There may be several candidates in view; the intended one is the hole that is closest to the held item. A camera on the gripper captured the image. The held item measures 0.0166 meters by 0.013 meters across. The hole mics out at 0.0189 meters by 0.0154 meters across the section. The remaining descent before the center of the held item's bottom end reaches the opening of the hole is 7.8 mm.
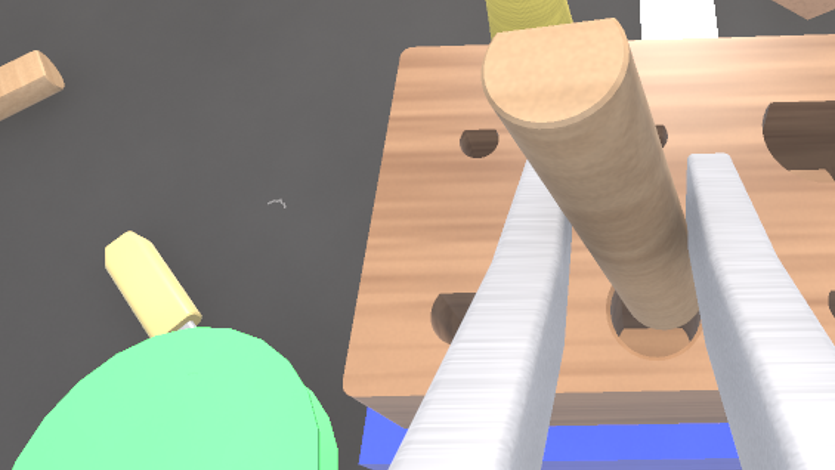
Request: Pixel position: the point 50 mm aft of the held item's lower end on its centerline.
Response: (616, 189)

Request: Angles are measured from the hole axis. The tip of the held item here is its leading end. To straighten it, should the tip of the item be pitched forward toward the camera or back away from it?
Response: The tip should be pitched forward toward the camera.

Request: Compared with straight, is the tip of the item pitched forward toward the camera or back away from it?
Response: The tip is pitched back away from the camera.

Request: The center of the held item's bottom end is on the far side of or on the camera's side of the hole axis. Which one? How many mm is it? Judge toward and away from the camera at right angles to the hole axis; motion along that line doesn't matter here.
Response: far side, 2.0 mm

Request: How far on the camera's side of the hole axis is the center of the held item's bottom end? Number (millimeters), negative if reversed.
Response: -2.0

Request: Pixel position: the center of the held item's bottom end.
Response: (664, 287)

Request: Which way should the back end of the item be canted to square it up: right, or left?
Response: It should be canted right.

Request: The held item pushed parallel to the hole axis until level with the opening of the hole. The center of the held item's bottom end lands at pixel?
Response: (663, 299)

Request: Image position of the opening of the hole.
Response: (655, 308)
